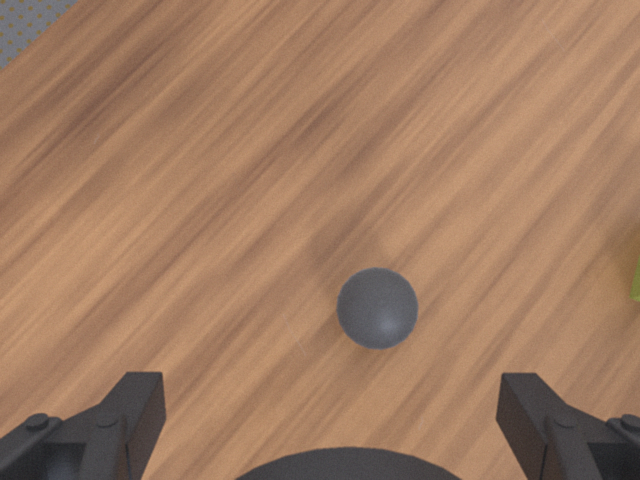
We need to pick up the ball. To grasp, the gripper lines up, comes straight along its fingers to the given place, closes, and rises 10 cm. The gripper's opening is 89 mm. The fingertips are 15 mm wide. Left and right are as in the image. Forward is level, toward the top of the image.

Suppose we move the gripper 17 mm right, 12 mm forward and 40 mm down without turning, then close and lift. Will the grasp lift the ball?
No.

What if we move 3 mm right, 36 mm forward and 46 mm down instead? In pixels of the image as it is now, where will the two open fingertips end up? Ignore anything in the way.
(213, 284) and (456, 285)
